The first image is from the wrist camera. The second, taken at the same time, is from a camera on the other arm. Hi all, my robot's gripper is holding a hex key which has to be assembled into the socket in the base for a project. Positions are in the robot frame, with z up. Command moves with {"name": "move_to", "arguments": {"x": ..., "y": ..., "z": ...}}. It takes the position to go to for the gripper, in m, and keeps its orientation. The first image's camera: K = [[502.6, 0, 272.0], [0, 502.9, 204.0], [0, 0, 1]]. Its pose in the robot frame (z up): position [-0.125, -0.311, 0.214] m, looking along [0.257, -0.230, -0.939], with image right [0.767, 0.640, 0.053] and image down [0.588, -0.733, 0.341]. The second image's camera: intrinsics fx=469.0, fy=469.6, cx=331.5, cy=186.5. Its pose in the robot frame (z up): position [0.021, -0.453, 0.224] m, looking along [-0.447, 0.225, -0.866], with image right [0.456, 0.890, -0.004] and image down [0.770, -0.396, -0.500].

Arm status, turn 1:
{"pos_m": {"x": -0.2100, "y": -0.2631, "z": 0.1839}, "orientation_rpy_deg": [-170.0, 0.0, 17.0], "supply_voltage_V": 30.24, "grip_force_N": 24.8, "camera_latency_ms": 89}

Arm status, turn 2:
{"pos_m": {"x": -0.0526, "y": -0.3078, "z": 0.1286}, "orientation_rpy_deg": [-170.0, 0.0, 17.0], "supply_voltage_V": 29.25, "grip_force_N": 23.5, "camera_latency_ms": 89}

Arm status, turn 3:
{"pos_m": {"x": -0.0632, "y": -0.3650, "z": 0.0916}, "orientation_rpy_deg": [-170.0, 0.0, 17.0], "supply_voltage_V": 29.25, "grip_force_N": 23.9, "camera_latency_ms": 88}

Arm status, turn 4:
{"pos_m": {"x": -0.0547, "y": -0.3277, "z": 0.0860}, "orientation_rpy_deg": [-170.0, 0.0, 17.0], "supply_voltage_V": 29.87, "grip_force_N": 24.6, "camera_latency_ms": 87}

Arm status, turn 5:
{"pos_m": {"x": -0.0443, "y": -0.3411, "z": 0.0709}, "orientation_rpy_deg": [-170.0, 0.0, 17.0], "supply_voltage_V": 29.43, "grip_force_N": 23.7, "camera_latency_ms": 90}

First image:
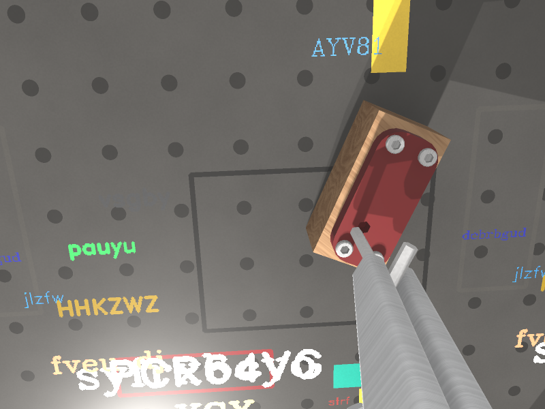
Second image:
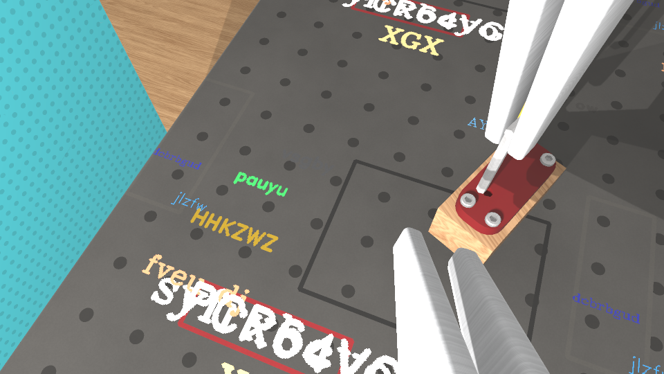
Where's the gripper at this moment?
{"x": -0.0443, "y": -0.3411, "z": 0.0709}
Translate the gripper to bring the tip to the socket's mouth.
{"name": "move_to", "arguments": {"x": -0.0424, "y": -0.3380, "z": 0.0694}}
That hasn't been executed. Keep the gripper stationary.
{"name": "move_to", "arguments": {"x": -0.0443, "y": -0.3411, "z": 0.0709}}
